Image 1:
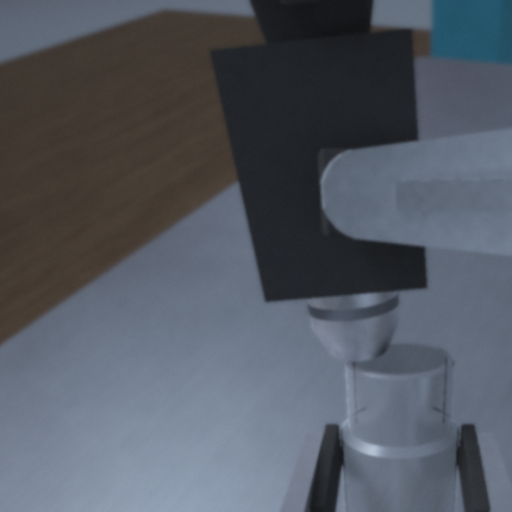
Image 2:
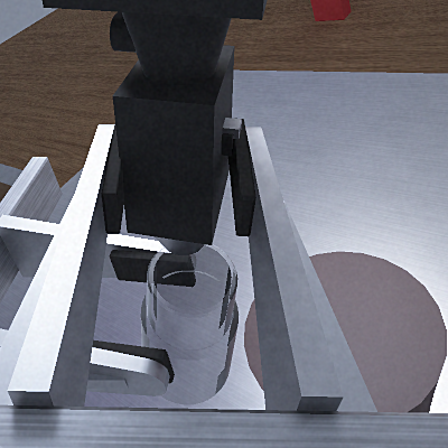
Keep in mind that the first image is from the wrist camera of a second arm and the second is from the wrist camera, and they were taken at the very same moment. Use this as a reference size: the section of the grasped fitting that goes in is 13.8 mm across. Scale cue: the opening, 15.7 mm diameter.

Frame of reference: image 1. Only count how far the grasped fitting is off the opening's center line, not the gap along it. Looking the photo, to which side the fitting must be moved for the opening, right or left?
Right

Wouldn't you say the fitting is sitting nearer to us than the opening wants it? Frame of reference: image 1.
Yes

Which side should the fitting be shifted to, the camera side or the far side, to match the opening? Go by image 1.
The far side, 3.1 mm.

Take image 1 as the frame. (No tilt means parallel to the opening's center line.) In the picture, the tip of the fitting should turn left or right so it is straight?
left

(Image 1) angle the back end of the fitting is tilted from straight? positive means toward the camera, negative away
+4°

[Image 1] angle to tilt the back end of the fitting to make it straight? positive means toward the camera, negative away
-4°
